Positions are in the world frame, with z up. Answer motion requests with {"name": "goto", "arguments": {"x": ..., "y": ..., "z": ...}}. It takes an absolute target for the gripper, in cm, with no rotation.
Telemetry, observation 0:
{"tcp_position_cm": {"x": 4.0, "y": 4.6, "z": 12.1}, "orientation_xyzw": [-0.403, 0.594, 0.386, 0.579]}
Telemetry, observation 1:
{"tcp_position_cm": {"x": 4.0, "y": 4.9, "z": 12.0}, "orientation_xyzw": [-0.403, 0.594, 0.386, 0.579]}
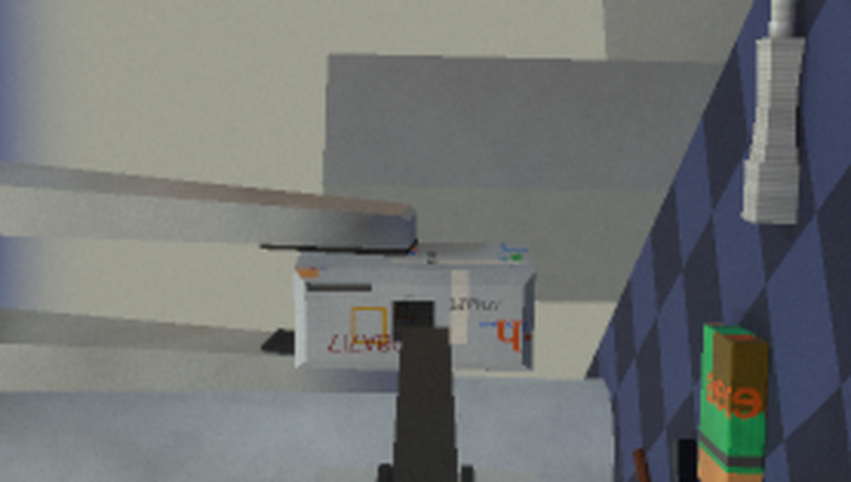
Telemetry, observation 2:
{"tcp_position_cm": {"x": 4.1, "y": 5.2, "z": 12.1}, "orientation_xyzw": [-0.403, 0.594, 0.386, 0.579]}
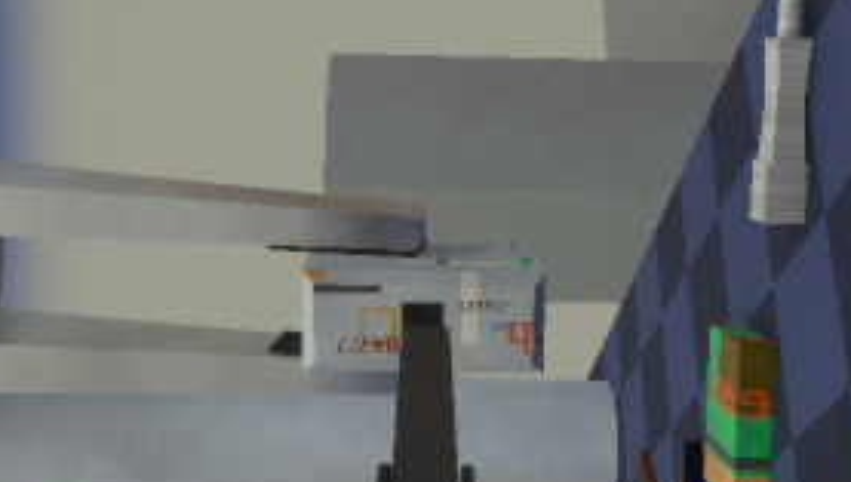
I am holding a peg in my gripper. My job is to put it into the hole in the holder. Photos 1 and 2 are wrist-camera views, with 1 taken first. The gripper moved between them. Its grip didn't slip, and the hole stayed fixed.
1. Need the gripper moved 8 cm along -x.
{"name": "goto", "arguments": {"x": -3.9, "y": 5.2, "z": 12.1}}
